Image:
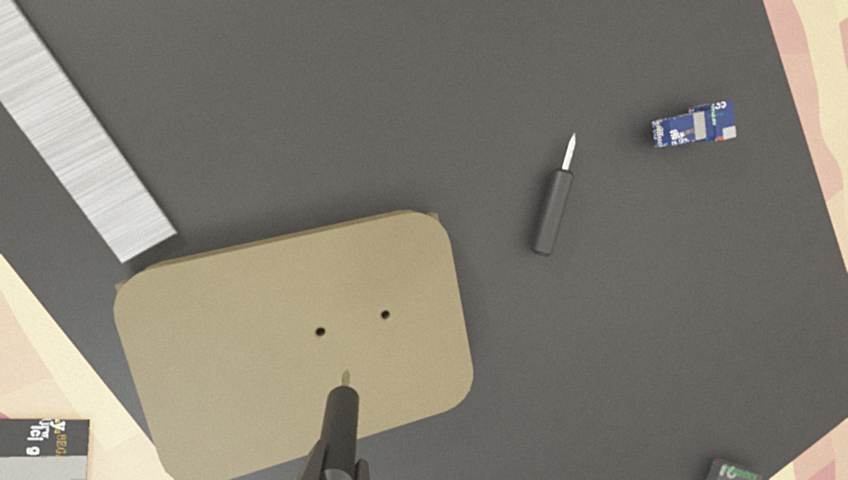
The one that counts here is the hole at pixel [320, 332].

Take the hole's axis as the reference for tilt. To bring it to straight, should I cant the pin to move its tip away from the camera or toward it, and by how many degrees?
Tip away from the camera, 5°
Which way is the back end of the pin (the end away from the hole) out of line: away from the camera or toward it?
Away from the camera
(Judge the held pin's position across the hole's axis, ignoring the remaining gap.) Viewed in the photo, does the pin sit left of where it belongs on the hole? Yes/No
No
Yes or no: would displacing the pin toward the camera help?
Yes
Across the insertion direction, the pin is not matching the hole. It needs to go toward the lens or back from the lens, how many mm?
Toward the lens, 6.9 mm.
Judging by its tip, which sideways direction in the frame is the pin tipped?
Right
